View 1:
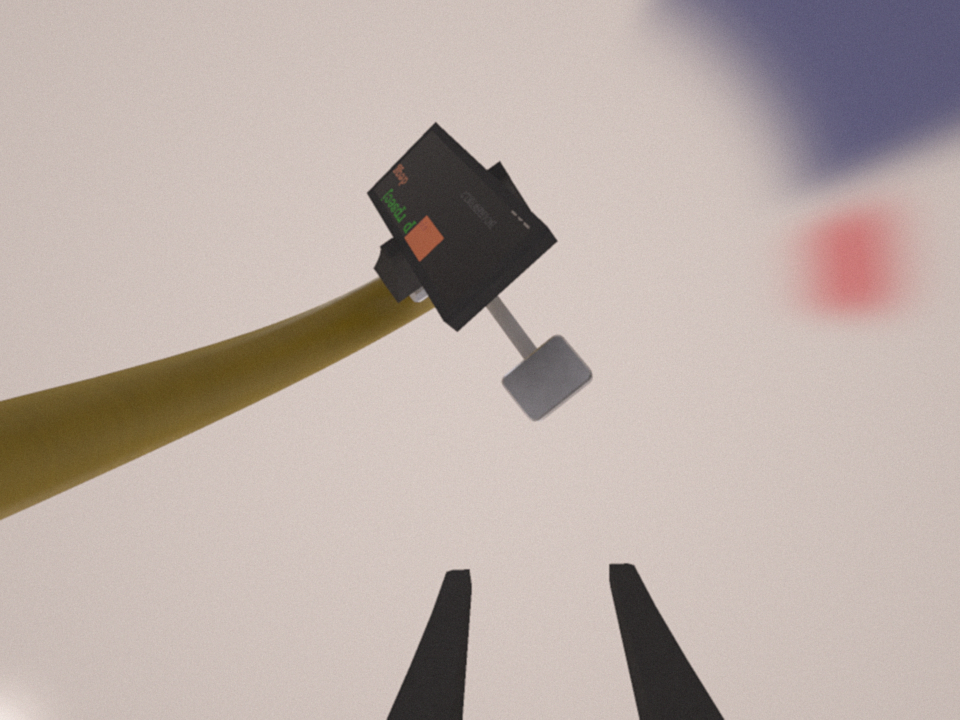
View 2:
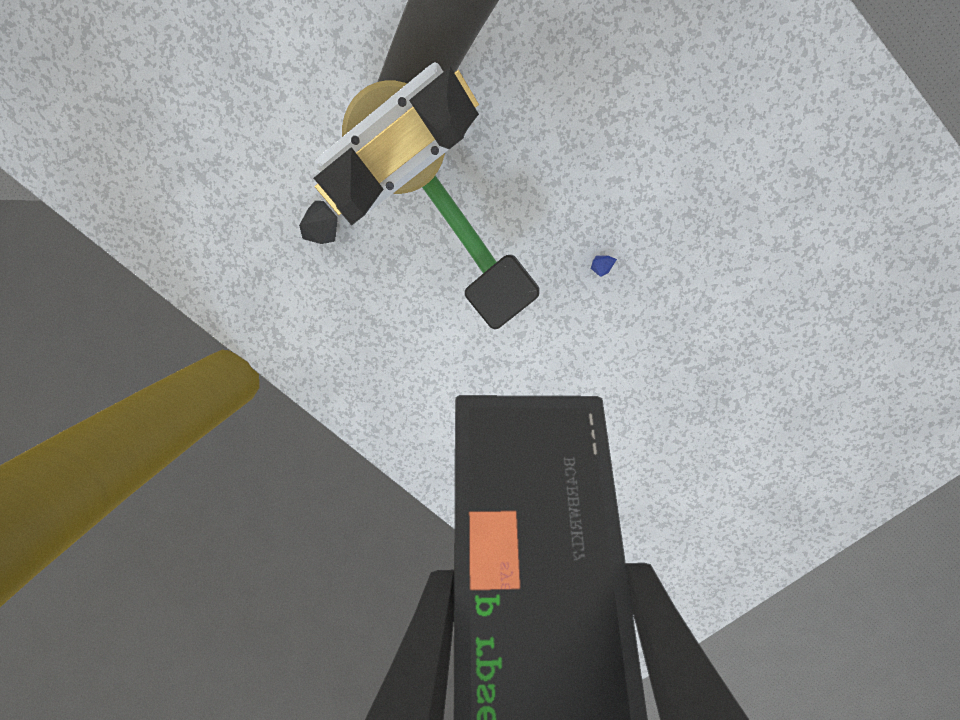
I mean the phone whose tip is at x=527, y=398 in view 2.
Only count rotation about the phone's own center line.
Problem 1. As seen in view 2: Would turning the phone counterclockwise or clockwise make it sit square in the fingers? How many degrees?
10.1 deg counterclockwise

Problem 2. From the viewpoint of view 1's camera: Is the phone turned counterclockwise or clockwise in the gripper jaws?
Counterclockwise

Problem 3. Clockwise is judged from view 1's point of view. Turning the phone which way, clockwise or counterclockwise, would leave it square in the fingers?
Clockwise
